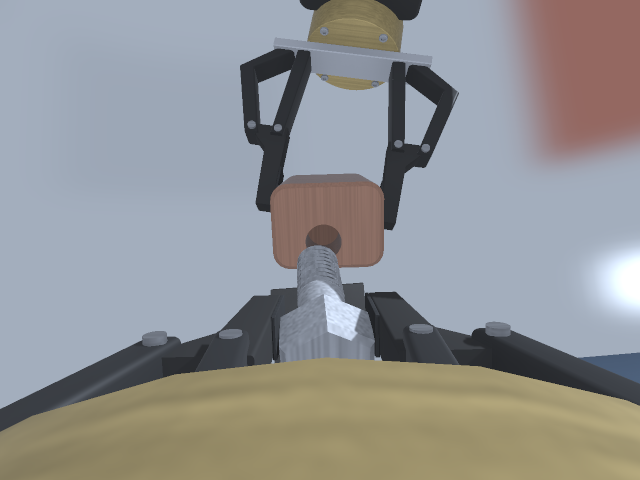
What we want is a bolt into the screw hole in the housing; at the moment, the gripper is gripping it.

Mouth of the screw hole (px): (323, 242)
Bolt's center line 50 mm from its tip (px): (327, 356)
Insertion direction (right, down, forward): [0.00, -0.22, 0.97]
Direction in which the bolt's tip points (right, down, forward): [-0.06, -0.46, 0.89]
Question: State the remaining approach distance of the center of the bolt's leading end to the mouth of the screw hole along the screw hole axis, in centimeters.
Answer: Can't tell exactly from nearly end-on: probably 1.7 to 3.6 cm. A side view would settle it.
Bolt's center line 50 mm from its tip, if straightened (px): (315, 315)
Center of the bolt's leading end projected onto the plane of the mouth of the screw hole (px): (317, 244)
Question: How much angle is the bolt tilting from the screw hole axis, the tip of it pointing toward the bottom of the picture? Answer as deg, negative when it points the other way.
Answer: -14.6
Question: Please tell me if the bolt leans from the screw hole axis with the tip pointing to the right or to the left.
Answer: Left
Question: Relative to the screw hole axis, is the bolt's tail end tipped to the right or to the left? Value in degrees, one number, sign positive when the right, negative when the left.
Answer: 3.6
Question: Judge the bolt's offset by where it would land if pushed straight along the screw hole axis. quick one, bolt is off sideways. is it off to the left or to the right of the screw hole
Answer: to the left
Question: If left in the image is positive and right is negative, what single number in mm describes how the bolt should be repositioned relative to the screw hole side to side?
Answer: -3 mm
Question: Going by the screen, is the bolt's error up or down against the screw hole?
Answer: The error is down on the screen.
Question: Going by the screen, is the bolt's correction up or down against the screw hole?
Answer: The correction is up on the screen.
